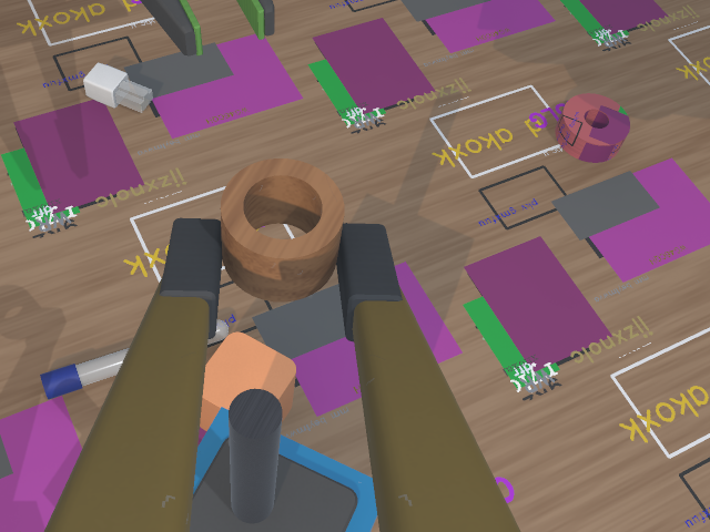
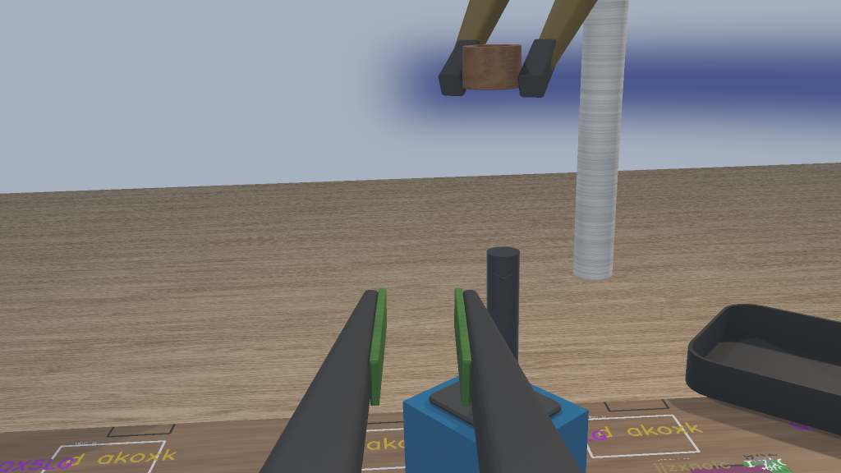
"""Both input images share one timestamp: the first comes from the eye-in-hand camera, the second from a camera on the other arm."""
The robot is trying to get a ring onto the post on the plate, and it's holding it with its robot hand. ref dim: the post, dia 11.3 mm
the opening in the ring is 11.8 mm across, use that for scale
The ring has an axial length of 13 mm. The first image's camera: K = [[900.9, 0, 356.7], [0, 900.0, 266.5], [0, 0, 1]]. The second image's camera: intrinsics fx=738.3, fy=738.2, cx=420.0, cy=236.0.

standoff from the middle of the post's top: 56 mm
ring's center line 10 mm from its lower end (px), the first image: (282, 217)
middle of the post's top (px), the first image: (255, 413)
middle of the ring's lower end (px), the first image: (279, 253)
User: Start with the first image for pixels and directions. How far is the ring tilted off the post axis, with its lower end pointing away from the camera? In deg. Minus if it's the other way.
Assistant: 0
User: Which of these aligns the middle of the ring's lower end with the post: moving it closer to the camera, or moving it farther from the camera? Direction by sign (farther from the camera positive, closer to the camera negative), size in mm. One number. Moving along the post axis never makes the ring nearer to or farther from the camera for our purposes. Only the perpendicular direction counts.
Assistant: -4
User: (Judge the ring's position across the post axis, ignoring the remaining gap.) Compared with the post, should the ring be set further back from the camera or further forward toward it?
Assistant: Further forward
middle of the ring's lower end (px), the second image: (491, 87)
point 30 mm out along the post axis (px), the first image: (257, 347)
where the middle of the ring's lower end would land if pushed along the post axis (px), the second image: (491, 254)
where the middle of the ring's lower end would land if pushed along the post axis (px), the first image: (270, 396)
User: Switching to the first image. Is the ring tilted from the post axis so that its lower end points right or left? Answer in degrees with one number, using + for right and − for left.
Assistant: 0
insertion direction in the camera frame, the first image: [-0.11, 0.53, 0.84]
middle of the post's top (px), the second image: (503, 251)
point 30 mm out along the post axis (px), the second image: (503, 165)
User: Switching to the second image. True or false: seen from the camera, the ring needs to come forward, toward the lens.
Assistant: False
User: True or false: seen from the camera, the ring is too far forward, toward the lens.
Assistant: True
